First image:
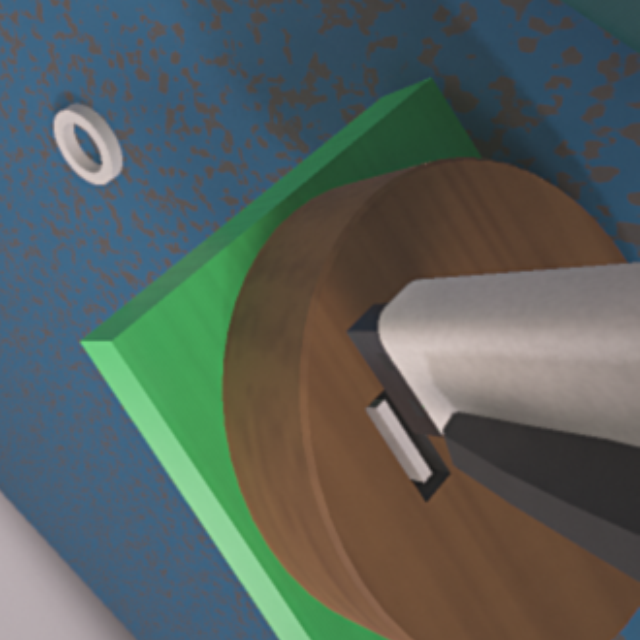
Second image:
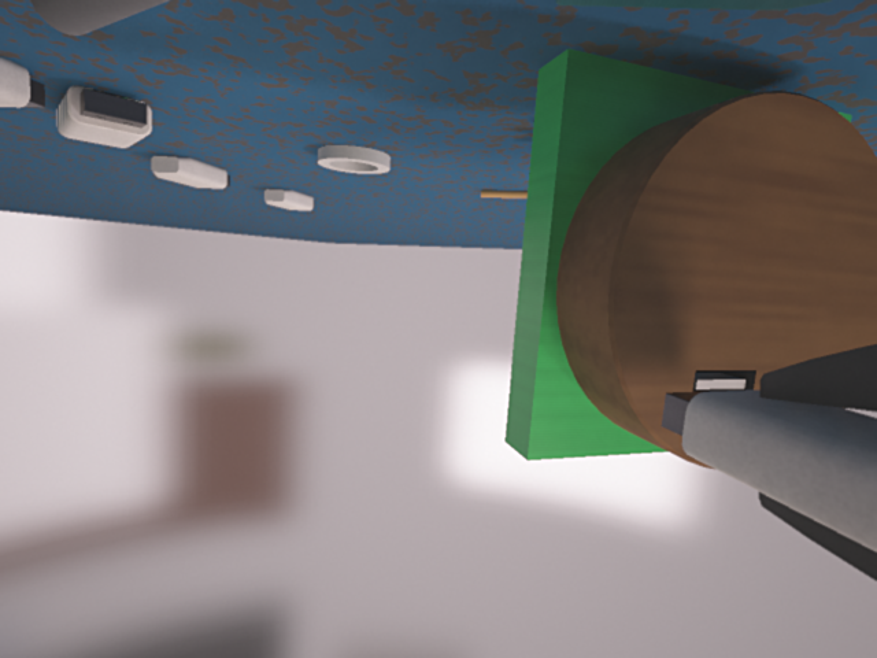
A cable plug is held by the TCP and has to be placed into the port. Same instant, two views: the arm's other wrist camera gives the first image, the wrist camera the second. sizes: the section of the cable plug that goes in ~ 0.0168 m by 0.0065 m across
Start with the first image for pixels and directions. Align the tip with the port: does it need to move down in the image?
Yes
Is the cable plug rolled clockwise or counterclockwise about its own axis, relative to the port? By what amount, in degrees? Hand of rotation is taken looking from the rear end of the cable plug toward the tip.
Counterclockwise, 1 degree
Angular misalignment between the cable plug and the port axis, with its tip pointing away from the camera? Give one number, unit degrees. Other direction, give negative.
1
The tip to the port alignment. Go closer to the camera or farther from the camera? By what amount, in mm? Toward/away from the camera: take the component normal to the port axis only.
Farther, 11.9 mm
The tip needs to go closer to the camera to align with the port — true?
No
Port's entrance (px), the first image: (408, 441)
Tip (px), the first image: (392, 367)
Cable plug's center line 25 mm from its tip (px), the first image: (600, 381)
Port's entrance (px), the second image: (724, 385)
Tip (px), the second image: (698, 407)
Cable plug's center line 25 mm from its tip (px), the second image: (844, 464)
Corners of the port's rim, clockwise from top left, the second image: (695, 369), (756, 370), (752, 399), (691, 401)
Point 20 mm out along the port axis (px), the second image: (824, 414)
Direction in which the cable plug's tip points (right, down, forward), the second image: [-0.29, -0.16, 0.94]
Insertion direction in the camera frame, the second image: [-0.29, -0.14, 0.95]
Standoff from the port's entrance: 8.2 mm
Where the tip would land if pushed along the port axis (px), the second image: (665, 395)
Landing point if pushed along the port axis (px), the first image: (345, 365)
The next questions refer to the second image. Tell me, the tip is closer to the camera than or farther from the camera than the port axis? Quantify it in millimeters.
Closer, 14.4 mm
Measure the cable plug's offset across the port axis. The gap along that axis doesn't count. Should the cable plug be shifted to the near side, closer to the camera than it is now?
No
